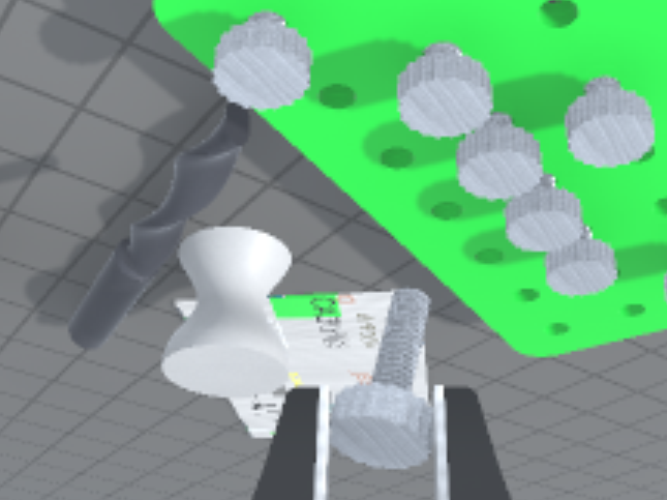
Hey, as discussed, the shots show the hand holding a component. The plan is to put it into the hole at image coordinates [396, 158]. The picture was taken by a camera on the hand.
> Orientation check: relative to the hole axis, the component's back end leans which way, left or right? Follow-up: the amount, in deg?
11° left

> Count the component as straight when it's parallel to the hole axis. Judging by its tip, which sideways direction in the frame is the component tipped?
Right

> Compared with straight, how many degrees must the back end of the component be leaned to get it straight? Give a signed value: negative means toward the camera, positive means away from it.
+9°

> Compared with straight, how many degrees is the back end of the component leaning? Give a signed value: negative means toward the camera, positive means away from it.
-9°

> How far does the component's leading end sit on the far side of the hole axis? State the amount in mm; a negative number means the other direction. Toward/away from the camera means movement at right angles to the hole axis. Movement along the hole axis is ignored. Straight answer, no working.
-11

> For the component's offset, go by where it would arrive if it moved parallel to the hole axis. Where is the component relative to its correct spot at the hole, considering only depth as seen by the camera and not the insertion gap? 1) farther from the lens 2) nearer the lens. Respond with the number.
2

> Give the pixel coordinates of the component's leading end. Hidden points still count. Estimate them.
(411, 299)

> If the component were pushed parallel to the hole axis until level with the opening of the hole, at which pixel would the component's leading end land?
(407, 111)

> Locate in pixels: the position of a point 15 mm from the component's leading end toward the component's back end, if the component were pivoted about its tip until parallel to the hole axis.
(413, 411)

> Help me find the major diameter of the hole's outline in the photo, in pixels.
35

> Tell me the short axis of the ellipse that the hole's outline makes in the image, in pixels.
21

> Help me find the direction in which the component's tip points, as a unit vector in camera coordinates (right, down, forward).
[0.20, -0.81, 0.55]

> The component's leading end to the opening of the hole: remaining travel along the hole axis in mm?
31 mm

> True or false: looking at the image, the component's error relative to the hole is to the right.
True

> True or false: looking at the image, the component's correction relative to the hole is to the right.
False

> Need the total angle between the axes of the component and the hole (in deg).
14
